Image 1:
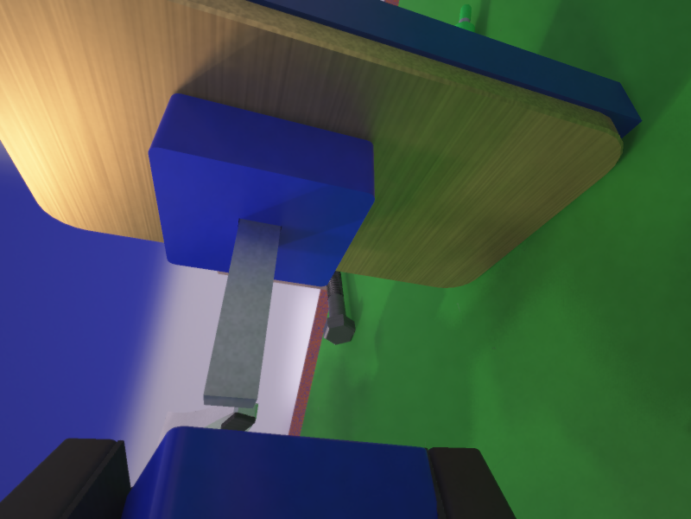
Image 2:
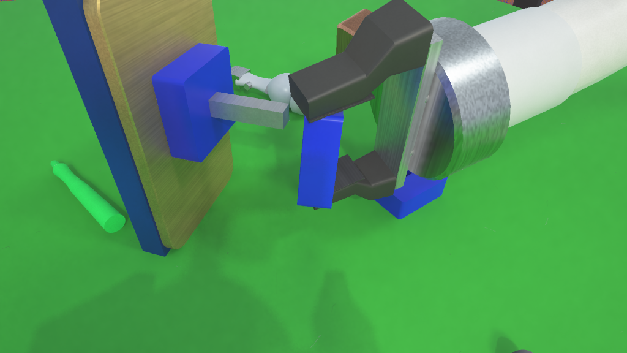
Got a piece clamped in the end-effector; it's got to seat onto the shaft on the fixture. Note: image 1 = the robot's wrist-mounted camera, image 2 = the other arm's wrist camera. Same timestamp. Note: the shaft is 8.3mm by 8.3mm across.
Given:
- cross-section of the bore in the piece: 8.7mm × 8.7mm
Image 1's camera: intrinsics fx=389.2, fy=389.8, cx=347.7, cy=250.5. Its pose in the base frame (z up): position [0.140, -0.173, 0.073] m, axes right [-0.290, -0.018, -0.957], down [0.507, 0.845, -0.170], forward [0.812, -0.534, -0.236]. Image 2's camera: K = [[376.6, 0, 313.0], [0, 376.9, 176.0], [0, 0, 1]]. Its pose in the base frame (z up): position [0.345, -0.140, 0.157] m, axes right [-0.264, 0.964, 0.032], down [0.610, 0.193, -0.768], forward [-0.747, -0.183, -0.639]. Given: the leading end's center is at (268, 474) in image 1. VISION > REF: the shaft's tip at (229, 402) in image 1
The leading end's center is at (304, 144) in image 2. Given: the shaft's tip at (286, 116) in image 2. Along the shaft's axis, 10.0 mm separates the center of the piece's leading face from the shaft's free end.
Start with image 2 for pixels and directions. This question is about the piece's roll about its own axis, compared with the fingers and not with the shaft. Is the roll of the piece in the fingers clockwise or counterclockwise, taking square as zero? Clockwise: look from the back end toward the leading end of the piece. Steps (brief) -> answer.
Across its leading end, its midline runs from (300, 184) to (308, 99)
Square in the fingers, that would run from (302, 171) to (306, 111)
So it's rolled about 27° clockwise
=> Clockwise
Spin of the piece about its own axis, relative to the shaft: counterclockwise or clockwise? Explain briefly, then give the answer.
Across its leading end, its midline runs from (300, 184) to (308, 99)
Matched to the shaft, that would run from (301, 178) to (307, 103)
So it's rolled about 13° clockwise
=> Clockwise
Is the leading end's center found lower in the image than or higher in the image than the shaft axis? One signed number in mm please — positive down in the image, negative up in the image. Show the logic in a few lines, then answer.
Leading end at (304, 144), shaft at (286, 116)
Gap along the axis ≈ 10.0 mm
Pushed straight on, it lands at (282, 140)
Its miss has a component of 23.9 px down in the image
Scale that way ≈ 2.32 px/mm
Offset = 23.9 / 2.32 = 10.3 mm
=> 10.3
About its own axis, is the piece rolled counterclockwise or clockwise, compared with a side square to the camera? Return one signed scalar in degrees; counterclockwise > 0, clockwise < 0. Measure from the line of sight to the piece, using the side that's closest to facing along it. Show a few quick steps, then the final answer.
Across its leading end, its midline runs from (300, 184) to (308, 99)
Square to the camera, that would run from (299, 189) to (308, 98)
So it's rolled about 22° counterclockwise
=> 22
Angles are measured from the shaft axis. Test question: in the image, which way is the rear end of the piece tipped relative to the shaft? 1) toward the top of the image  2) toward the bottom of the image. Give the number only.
1
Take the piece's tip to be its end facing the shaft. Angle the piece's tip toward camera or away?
away
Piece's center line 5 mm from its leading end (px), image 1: (267, 509)
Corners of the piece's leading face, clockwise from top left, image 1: (171, 423), (430, 447), (320, 501), (124, 499)
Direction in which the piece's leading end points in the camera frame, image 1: [-0.09, -0.74, 0.67]
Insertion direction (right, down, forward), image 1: [0.02, -0.85, 0.53]
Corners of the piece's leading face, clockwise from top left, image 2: (310, 87), (303, 165), (296, 207), (304, 114)
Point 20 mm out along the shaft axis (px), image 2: (331, 124)
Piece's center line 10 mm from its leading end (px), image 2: (327, 146)
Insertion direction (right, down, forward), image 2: [-0.96, -0.19, 0.18]
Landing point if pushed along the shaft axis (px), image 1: (275, 411)
